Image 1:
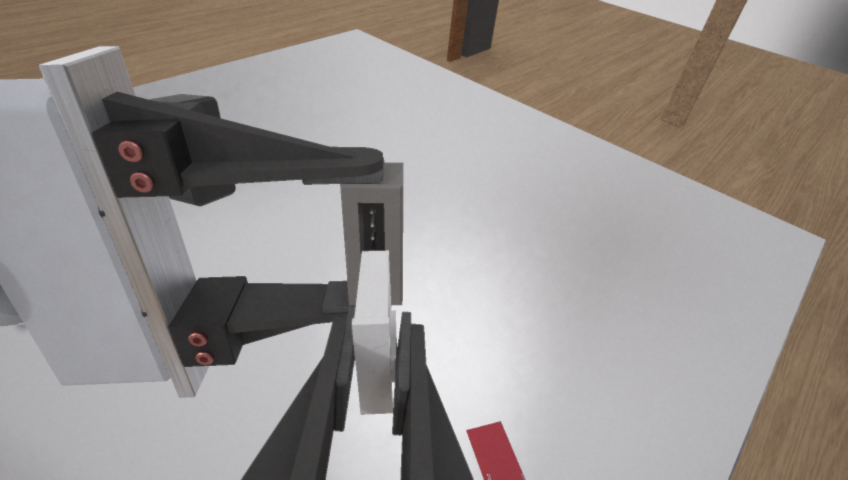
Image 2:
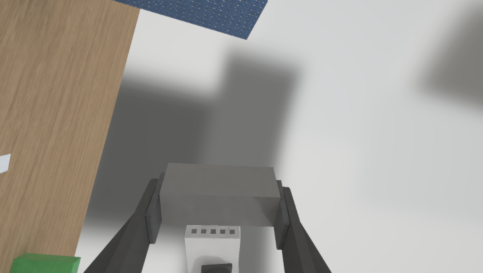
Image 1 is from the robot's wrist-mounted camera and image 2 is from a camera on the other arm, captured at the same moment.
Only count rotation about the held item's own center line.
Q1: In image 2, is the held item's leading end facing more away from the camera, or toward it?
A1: toward

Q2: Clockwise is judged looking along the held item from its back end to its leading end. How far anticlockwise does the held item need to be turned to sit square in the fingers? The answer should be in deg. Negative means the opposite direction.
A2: -7
